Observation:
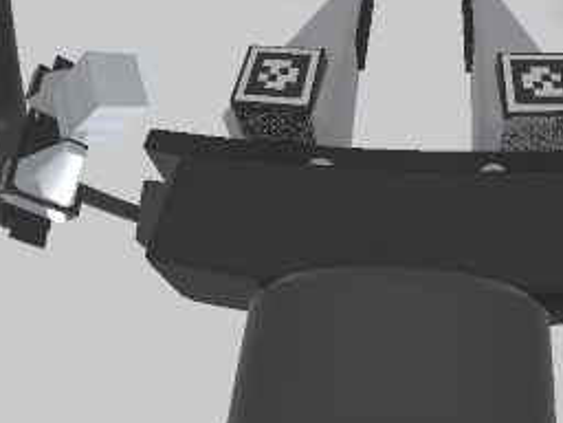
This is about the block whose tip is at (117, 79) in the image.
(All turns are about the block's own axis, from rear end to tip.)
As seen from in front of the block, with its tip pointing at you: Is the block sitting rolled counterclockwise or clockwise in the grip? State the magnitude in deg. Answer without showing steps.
counterclockwise, 25°

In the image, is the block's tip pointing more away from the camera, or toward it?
toward
